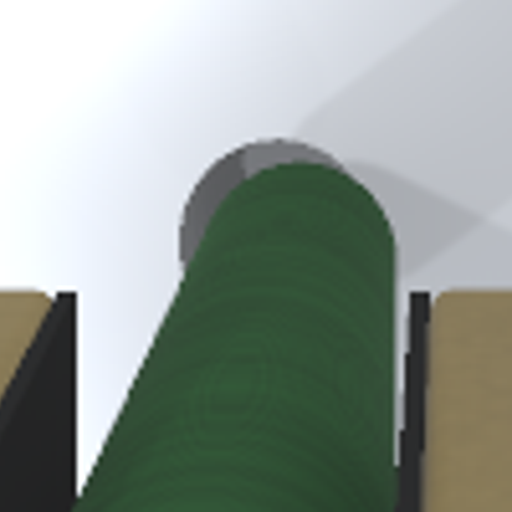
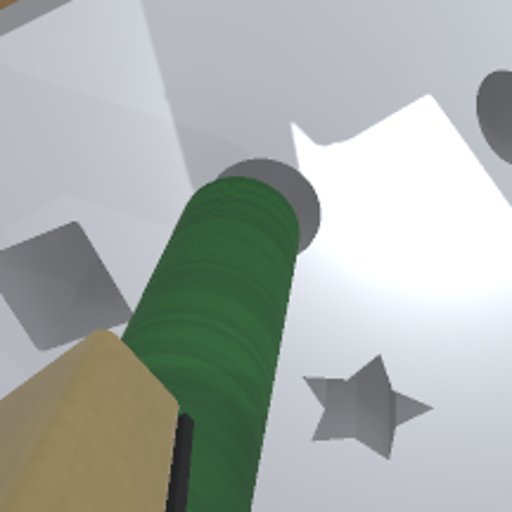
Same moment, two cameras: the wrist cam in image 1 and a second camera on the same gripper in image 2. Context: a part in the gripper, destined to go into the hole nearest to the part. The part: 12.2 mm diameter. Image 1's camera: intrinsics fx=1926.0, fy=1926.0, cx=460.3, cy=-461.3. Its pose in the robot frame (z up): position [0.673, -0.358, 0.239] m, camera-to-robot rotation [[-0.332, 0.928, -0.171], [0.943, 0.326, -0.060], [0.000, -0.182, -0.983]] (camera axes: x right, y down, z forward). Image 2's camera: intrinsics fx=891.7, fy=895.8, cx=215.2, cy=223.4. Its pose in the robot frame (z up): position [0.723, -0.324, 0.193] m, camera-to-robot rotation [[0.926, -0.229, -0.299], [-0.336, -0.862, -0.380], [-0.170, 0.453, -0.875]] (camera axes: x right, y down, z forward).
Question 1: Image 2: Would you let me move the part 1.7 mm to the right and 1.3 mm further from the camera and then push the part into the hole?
Not yet. Tilt the part's rear end 3° further from the camera, pivoting on its tip. Then make that move, and guide it straight in.
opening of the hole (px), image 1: [275, 240]
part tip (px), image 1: [298, 264]
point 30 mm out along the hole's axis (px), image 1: [219, 344]
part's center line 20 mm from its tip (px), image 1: [278, 352]
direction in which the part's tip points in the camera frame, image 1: [-0.03, 0.15, 0.99]
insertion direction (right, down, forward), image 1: [0.00, 0.18, 0.98]
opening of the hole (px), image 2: [262, 212]
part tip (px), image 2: [239, 232]
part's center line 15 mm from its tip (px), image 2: [215, 306]
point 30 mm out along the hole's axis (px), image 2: [216, 377]
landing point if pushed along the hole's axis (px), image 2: [250, 197]
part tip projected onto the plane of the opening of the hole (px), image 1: [309, 240]

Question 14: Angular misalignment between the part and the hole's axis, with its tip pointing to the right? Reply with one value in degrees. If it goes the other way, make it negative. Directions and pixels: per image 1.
-2

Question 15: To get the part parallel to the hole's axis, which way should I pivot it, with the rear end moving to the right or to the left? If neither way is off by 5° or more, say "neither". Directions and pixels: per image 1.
neither
